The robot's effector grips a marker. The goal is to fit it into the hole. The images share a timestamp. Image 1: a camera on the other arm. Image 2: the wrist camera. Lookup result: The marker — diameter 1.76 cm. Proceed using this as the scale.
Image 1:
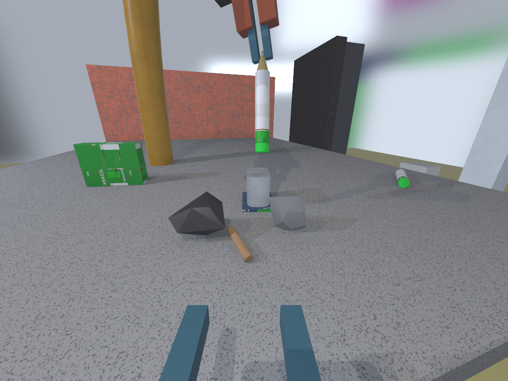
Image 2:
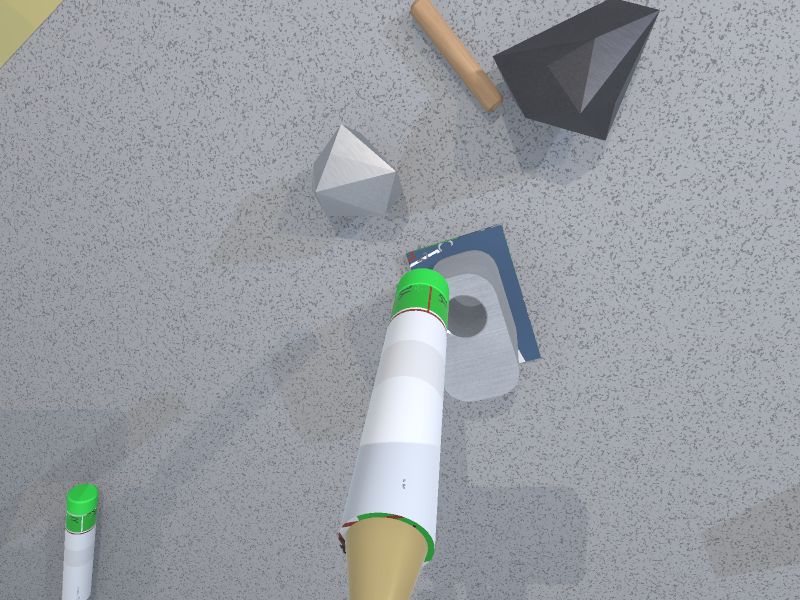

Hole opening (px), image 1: [257, 173]
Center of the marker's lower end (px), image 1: [262, 152]
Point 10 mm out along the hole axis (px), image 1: [257, 167]
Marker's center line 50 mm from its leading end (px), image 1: [262, 111]
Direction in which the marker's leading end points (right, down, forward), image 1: [0.00, 0.99, 0.12]
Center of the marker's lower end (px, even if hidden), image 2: [423, 290]
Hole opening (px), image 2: [464, 317]
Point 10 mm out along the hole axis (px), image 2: [462, 325]
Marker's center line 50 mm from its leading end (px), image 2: [409, 386]
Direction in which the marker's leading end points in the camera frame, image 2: [0.11, -0.50, 0.86]
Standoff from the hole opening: 34.3 mm
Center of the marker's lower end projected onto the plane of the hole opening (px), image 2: [435, 266]
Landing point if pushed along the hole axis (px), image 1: [261, 178]
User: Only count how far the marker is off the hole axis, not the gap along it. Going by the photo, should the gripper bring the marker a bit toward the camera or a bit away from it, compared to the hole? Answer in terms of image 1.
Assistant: A bit away from the camera, 23.4 mm.
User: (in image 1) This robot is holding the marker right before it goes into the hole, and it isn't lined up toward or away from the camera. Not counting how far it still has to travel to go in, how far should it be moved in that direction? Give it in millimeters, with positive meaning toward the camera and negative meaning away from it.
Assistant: -23.4 mm
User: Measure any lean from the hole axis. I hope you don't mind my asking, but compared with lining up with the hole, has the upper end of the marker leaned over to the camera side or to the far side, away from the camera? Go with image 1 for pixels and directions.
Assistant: Far side
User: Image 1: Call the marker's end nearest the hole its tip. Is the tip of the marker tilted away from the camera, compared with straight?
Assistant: No
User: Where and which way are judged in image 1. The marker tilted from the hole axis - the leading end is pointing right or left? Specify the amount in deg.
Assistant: Right, 1°
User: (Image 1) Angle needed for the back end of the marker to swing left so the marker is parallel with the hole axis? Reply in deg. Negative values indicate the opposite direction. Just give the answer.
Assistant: -1
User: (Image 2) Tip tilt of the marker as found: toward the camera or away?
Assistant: As found, the tip is tilted 11° toward the camera.
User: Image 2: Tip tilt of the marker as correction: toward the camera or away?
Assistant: As correction, the tip should be tilted 11° away from the camera.
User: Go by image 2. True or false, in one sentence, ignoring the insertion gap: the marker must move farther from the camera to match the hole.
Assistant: True, it must move farther from the camera.
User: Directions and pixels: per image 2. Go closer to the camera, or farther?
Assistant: Farther.
